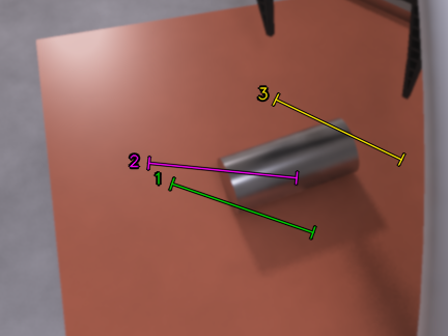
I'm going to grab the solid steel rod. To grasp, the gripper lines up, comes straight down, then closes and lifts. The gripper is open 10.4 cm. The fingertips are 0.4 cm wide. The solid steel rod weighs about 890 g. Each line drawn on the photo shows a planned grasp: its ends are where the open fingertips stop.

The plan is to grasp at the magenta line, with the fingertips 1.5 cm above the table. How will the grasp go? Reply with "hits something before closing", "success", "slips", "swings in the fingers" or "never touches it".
hits something before closing
